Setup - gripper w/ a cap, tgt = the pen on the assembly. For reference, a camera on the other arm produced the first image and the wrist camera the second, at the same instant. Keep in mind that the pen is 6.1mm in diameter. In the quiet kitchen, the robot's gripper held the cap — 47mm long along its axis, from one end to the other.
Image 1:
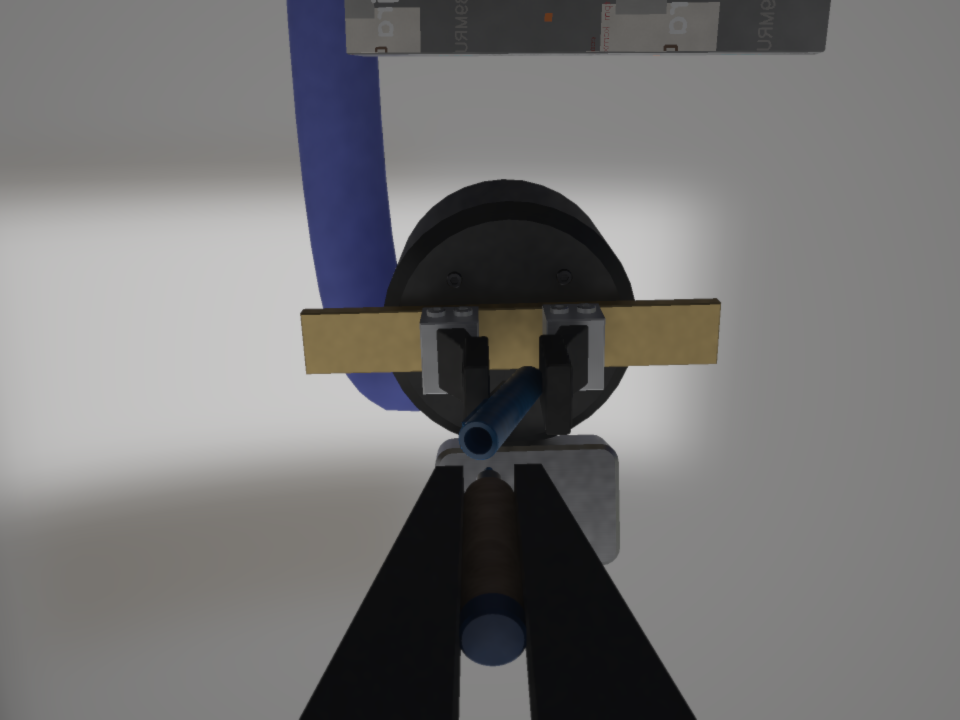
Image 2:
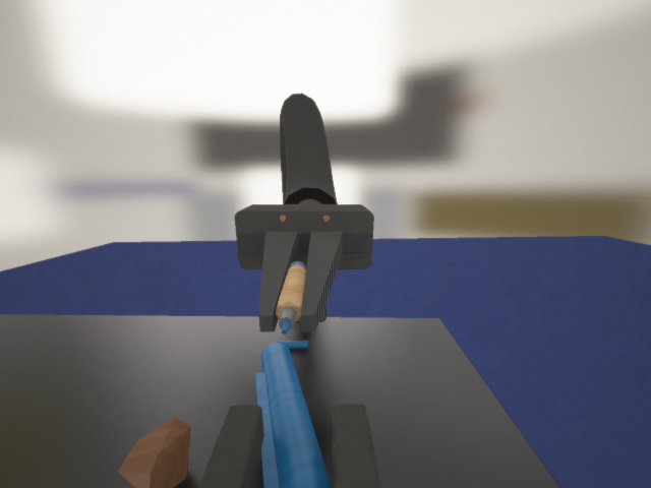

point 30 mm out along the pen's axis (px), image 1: (487, 414)
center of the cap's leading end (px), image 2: (275, 355)

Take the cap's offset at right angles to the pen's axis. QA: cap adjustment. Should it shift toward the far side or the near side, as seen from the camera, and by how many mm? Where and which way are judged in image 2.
Near side, 4.5 mm

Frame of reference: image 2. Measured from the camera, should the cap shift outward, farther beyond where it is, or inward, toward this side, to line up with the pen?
Inward
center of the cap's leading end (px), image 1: (478, 440)
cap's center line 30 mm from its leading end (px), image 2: (292, 438)
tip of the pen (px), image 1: (488, 470)
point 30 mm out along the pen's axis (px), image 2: (266, 412)
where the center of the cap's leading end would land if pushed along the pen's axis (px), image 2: (278, 342)
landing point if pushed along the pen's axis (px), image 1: (478, 453)
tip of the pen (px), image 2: (284, 332)

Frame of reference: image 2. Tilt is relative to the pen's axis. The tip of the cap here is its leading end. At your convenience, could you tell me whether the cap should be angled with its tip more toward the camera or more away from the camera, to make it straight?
Toward

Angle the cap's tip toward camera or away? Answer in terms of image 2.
toward

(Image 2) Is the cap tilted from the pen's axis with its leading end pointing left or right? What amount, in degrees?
left, 15.2°

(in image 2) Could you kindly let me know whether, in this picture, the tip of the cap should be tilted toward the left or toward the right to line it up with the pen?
The tip should be tilted toward the right.

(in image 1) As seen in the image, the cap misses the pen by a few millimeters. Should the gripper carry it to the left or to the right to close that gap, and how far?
To the right, 2.2 mm
